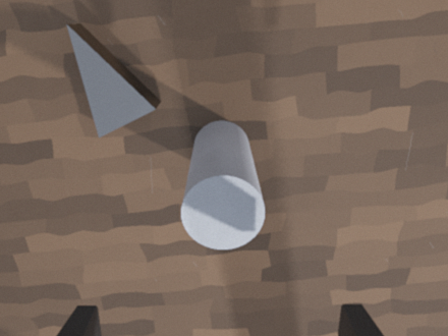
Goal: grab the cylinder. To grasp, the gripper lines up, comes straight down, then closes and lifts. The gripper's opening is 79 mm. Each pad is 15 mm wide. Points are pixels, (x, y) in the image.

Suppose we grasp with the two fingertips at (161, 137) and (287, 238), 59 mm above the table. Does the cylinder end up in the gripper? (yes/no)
yes
